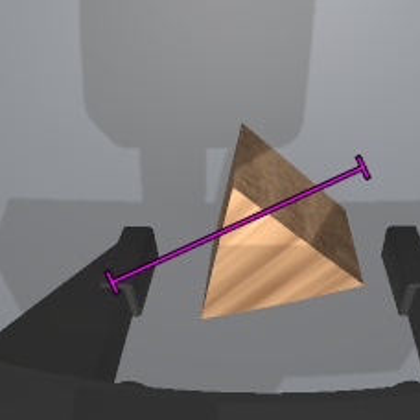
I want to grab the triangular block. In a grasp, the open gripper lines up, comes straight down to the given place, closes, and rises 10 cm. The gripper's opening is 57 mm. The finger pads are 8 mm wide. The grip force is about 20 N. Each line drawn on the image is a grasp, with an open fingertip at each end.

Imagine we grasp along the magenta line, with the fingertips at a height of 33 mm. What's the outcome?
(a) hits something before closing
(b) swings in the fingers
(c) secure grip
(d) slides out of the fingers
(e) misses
e
